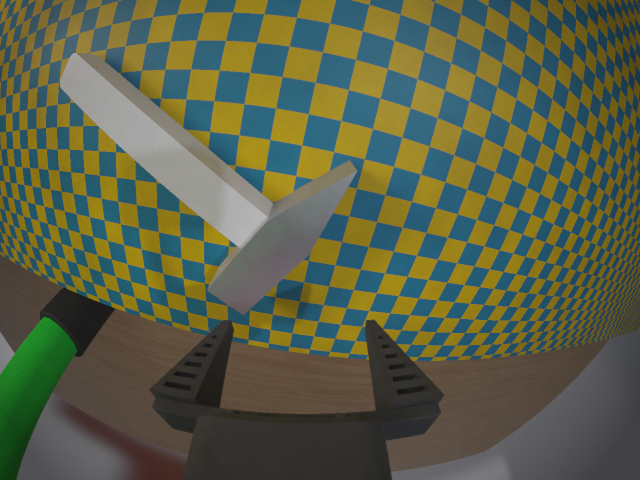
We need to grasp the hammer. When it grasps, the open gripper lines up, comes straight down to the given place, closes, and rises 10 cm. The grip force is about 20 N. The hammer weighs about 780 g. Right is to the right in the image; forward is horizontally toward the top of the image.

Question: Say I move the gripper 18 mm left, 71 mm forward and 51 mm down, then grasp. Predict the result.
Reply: A finger hits the hammer on the way in.
